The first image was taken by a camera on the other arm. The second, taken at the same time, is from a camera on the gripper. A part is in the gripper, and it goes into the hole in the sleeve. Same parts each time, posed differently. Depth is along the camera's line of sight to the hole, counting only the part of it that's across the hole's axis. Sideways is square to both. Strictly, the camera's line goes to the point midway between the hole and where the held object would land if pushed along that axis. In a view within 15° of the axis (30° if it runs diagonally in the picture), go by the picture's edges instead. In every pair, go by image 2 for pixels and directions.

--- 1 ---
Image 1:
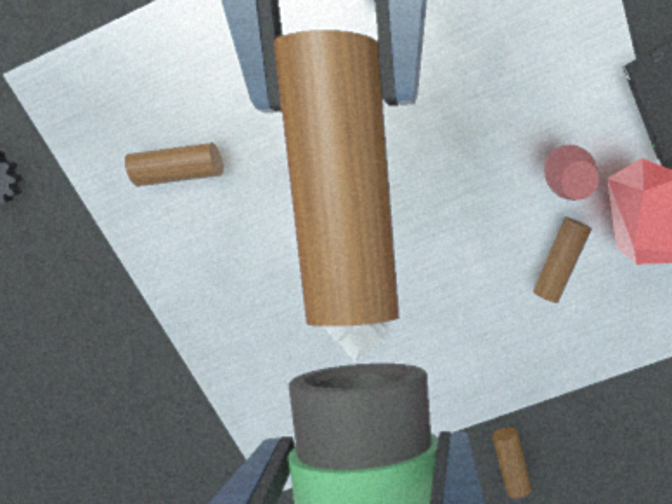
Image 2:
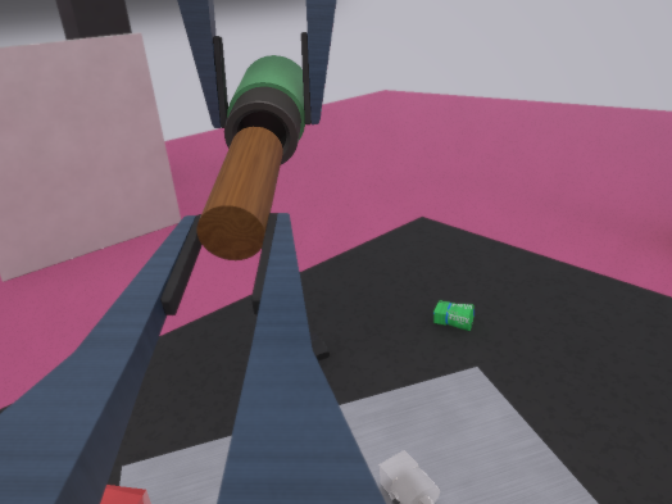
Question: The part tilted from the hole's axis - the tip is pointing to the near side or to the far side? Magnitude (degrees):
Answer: 0°
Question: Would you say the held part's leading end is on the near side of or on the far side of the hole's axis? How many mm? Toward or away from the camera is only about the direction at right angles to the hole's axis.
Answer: 0 mm
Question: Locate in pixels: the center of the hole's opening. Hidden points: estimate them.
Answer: (261, 136)
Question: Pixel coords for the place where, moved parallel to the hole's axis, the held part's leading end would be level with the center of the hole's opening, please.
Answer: (261, 136)

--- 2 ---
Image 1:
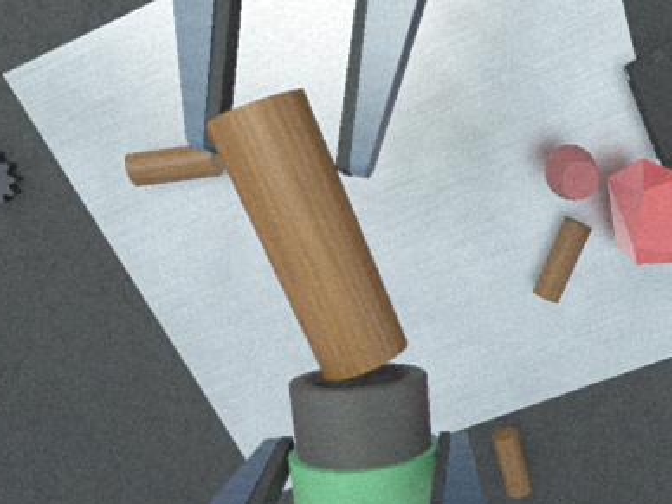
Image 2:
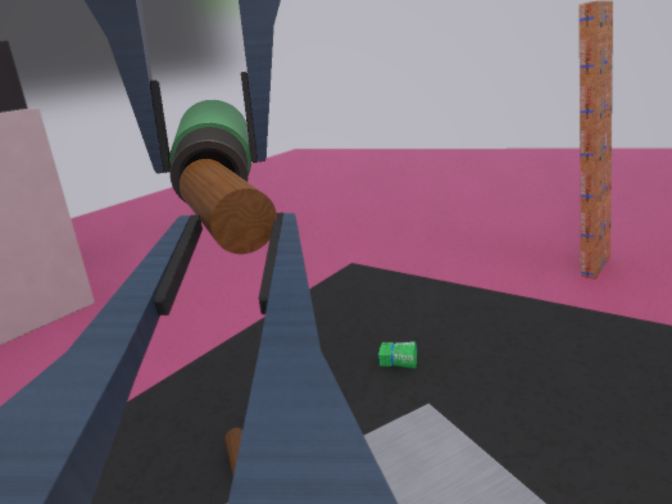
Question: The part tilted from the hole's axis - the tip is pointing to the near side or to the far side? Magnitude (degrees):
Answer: Far side, 13°
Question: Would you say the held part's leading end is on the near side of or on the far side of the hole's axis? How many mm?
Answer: Far side, 2 mm
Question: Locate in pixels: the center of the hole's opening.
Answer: (209, 176)
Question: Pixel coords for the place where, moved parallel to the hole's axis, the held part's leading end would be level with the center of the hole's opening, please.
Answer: (205, 181)

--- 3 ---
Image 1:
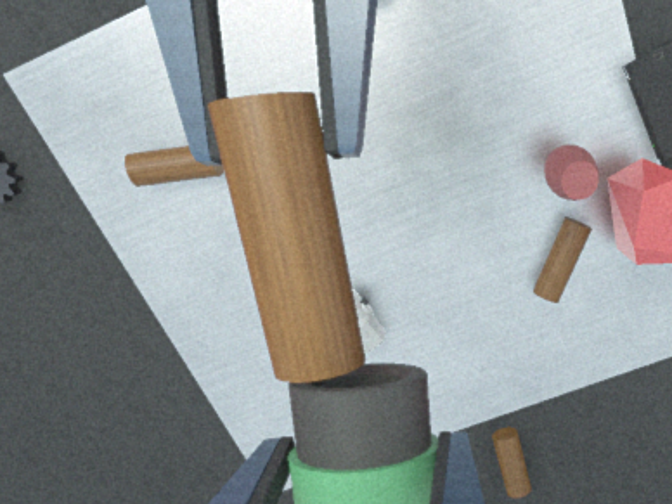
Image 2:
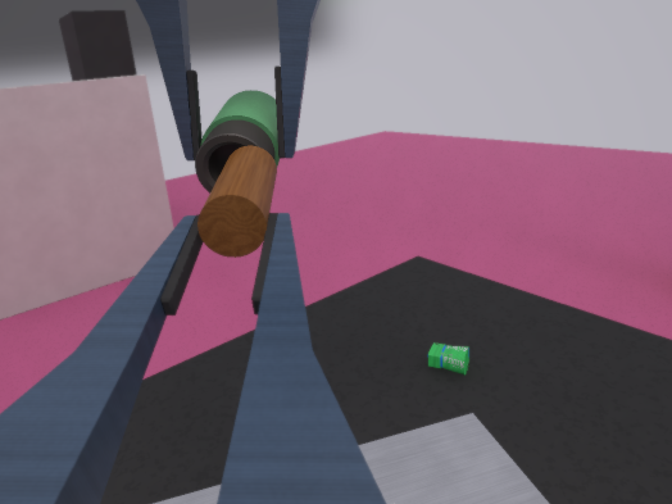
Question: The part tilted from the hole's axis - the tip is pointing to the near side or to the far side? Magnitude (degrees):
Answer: Far side, 8°
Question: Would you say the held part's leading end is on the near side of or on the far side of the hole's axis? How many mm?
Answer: Near side, 3 mm
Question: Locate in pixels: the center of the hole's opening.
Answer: (232, 169)
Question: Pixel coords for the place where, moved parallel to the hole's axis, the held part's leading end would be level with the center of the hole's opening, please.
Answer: (252, 167)

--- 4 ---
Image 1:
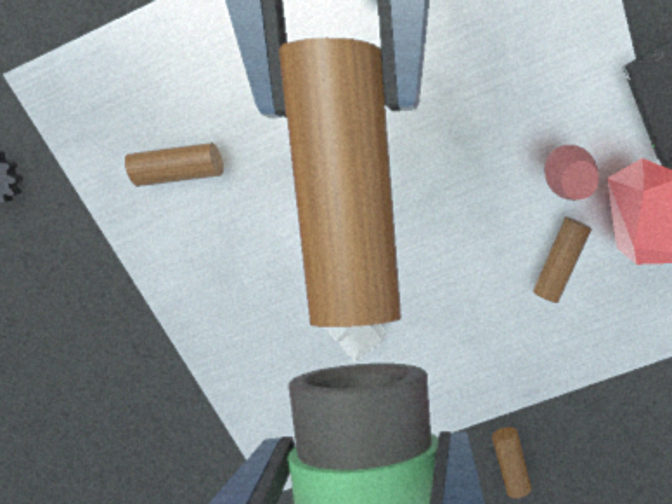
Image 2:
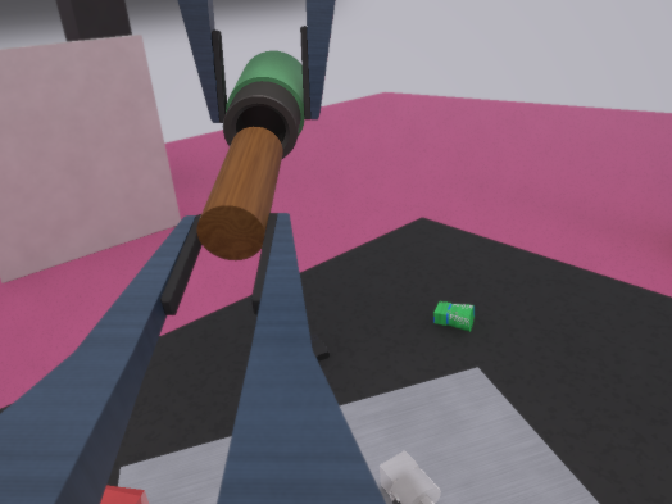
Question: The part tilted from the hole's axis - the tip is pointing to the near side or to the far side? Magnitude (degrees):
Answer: 0°
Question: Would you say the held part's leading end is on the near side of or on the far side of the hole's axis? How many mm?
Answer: Far side, 2 mm
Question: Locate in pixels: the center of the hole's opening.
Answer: (260, 131)
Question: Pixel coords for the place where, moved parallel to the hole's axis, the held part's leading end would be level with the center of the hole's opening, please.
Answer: (261, 137)

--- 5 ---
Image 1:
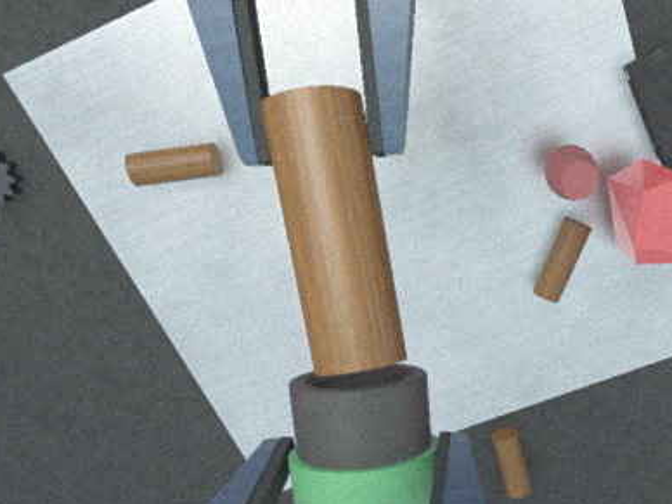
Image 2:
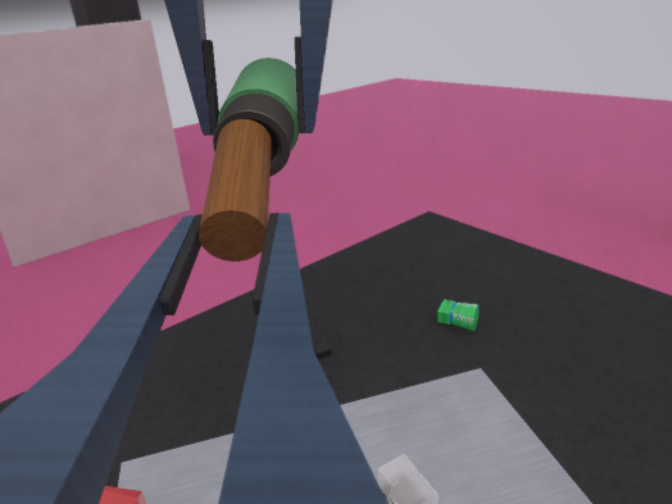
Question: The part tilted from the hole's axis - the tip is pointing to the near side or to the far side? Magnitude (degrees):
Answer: Near side, 1°
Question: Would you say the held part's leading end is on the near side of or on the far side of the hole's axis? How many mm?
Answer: Near side, 2 mm
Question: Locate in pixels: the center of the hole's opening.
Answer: (251, 146)
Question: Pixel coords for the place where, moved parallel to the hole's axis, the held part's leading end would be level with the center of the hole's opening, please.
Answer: (246, 139)
